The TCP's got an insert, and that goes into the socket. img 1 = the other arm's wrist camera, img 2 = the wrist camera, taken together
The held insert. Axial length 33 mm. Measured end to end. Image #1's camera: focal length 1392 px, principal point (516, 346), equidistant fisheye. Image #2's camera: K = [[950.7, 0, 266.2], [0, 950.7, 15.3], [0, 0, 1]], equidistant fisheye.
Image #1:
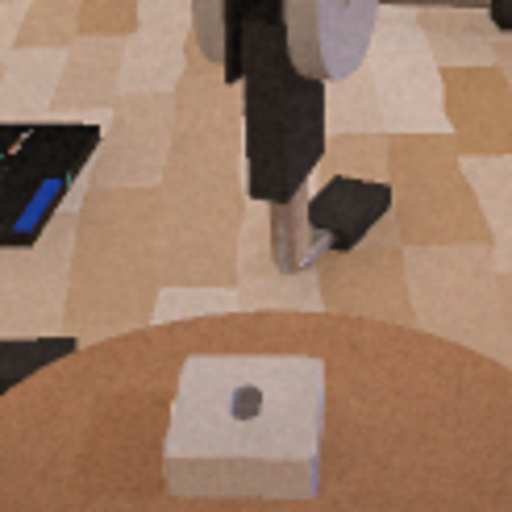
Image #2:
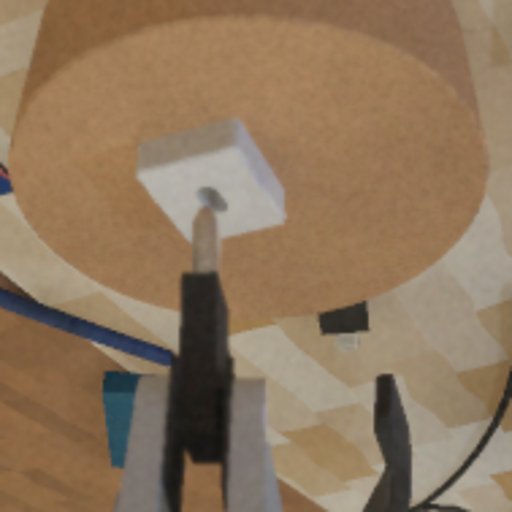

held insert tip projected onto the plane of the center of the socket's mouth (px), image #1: (293, 350)

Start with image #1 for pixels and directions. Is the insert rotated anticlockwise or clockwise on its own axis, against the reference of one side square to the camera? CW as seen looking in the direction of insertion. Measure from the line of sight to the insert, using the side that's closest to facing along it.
clockwise
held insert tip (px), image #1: (291, 265)
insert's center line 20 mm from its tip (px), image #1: (285, 112)
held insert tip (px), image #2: (207, 214)

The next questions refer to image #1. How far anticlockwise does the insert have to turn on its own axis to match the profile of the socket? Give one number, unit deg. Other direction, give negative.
17
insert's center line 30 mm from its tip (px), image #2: (204, 425)
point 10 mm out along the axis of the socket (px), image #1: (241, 327)
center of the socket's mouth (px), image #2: (212, 200)

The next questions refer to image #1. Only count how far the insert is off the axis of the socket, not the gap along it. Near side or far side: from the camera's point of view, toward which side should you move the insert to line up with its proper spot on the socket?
Near side

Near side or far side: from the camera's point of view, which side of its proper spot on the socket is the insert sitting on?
Far side
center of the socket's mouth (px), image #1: (245, 402)

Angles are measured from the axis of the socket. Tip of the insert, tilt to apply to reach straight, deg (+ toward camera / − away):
5°

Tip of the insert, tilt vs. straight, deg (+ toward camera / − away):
-5°
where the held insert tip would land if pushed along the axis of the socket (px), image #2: (210, 148)
